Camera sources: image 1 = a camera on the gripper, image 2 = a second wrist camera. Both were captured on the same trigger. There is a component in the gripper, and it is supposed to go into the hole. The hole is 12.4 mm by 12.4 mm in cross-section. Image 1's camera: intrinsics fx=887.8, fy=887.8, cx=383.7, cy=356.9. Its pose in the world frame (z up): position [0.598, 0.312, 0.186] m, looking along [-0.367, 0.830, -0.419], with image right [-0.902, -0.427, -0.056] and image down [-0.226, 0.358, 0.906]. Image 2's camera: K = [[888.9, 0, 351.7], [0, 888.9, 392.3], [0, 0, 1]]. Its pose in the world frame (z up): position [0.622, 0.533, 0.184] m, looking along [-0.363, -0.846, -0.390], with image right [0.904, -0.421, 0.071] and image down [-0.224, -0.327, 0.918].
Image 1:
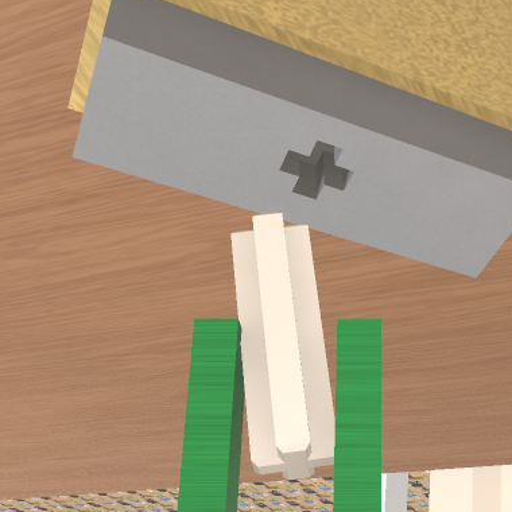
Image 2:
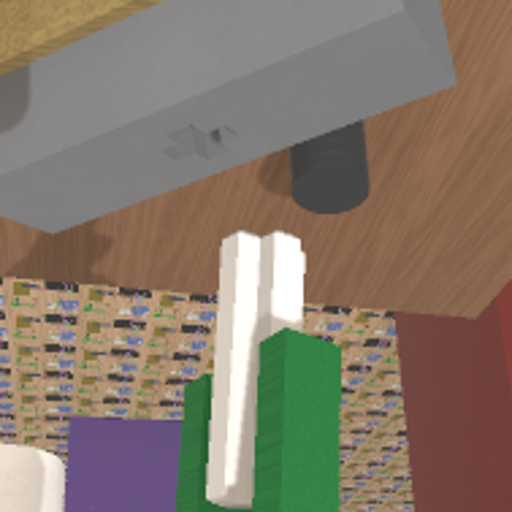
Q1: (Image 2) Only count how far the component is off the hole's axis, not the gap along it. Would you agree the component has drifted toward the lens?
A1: Yes
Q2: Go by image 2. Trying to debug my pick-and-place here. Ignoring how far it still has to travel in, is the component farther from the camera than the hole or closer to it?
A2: Closer
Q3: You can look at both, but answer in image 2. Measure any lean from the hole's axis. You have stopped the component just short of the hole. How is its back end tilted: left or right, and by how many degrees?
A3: Left, 12°
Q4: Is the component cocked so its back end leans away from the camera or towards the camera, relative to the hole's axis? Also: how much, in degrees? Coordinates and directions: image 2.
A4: towards, 3°
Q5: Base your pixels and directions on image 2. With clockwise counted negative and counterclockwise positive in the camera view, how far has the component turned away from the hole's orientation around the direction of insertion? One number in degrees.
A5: +25°
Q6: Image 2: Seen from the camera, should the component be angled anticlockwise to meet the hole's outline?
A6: No
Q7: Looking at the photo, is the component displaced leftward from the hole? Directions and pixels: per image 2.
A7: No
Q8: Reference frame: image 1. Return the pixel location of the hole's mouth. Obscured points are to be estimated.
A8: (316, 170)
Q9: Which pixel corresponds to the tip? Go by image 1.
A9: (270, 233)
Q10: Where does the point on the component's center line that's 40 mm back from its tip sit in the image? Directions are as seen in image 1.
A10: (296, 465)
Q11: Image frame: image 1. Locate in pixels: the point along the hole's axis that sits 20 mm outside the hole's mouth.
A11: (318, 249)
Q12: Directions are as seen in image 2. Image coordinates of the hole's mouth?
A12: (200, 143)
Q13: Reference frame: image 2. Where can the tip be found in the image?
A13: (264, 242)
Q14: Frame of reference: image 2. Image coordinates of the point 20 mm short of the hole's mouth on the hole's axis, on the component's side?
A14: (220, 262)
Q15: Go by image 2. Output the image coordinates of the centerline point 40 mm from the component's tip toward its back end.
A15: (250, 505)
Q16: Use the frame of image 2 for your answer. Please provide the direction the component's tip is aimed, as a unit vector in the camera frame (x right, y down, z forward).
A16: [0.03, -0.98, 0.21]
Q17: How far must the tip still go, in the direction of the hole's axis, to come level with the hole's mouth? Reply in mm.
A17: 19.2 mm
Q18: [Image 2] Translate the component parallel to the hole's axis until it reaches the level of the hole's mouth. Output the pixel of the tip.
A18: (243, 125)
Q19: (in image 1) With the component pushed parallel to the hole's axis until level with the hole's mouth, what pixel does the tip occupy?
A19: (272, 157)
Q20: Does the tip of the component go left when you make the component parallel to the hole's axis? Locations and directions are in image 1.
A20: no
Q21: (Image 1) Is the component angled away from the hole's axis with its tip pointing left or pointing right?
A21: left
